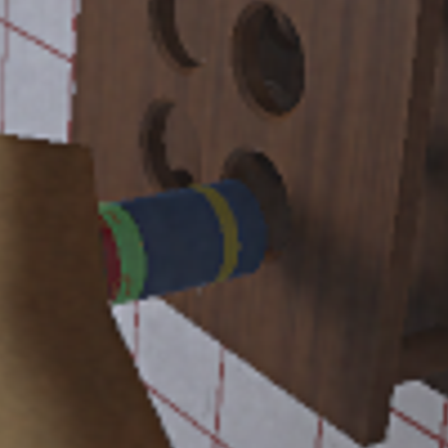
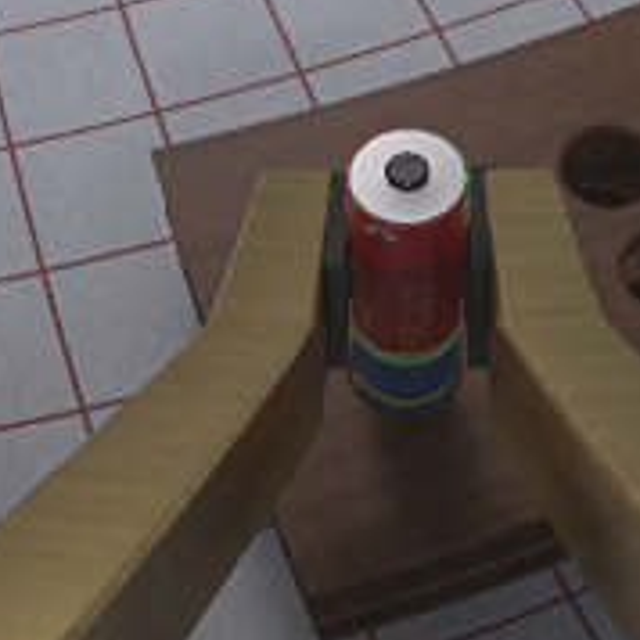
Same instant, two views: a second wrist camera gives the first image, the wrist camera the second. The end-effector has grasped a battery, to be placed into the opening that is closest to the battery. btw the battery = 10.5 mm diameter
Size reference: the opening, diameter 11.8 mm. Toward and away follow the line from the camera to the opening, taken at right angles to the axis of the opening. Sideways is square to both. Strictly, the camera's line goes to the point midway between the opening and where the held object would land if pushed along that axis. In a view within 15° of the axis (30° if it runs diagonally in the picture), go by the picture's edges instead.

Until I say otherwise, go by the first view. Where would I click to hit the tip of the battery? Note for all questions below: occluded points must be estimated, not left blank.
(240, 226)
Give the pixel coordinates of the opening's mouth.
(253, 205)
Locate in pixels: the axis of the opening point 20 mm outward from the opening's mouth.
(93, 238)
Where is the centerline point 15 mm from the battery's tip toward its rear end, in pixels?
(118, 253)
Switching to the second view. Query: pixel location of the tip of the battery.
(407, 376)
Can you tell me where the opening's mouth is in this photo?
(406, 367)
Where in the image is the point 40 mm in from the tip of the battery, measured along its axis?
(407, 199)
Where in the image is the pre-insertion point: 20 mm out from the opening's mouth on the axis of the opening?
(406, 291)
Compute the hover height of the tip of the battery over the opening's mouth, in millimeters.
3.5 mm
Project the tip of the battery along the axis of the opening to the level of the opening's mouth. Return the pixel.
(407, 388)
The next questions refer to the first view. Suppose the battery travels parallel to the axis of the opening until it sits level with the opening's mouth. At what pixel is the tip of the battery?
(266, 220)
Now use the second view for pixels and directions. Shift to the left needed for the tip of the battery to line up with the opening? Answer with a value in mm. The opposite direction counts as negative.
+0.1
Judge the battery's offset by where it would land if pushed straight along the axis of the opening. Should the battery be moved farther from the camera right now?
Yes
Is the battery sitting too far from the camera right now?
No
